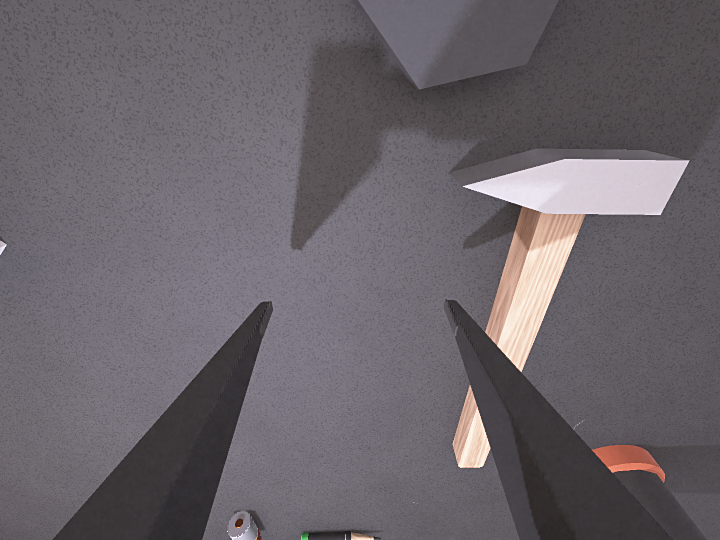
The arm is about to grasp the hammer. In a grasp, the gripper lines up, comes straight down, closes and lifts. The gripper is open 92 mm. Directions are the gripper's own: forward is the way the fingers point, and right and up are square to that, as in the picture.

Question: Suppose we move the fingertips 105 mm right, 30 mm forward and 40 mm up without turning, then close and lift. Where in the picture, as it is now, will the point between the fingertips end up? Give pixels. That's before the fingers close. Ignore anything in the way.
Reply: [547, 212]

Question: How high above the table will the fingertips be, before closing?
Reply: 7 mm

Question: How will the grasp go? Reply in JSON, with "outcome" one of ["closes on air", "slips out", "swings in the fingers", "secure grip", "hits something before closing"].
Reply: {"outcome": "secure grip"}

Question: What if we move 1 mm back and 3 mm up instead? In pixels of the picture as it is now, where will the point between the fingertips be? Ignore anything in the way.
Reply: [358, 302]

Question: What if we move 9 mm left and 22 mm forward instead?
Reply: [342, 282]
